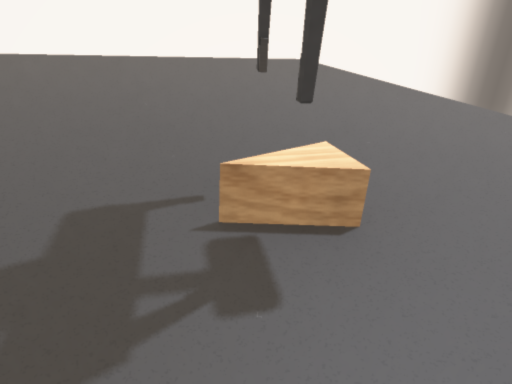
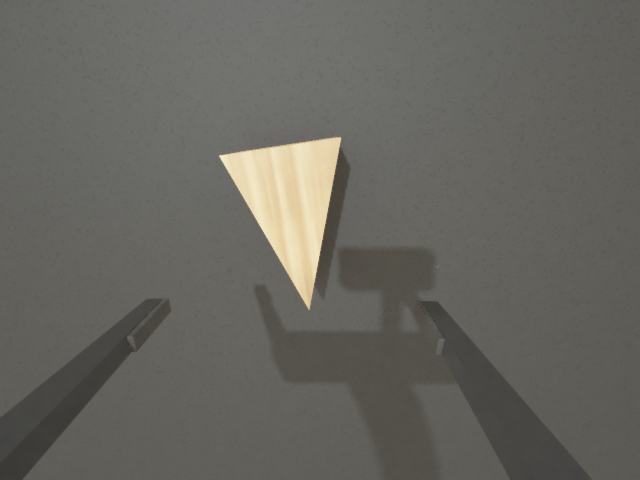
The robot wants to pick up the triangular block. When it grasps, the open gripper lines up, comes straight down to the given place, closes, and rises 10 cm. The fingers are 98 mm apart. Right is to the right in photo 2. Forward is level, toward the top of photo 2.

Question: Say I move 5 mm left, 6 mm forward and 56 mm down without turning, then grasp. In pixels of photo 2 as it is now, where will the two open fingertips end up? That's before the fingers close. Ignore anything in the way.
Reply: (208, 241) and (377, 242)

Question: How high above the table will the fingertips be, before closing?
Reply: 39 mm

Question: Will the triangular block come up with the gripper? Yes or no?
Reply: Yes

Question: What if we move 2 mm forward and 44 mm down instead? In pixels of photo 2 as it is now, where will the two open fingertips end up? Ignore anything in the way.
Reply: (209, 256) and (389, 258)

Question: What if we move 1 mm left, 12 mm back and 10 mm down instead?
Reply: (184, 314) and (403, 316)
